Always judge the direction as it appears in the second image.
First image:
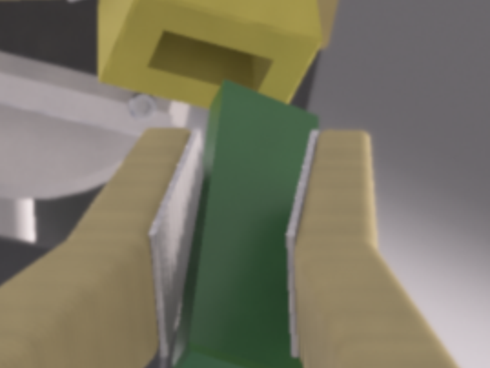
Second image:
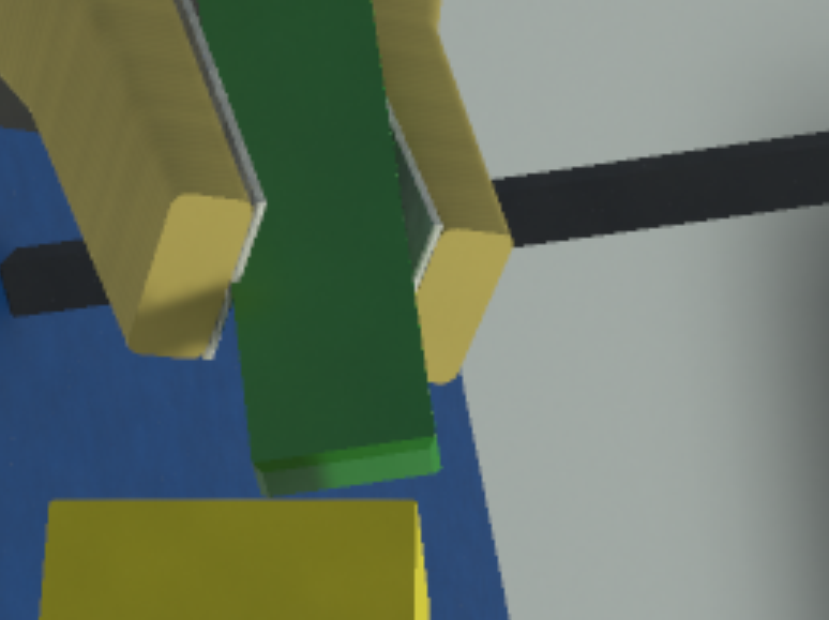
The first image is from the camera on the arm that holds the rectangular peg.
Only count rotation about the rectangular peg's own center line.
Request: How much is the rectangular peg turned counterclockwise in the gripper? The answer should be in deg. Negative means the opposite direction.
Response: 28
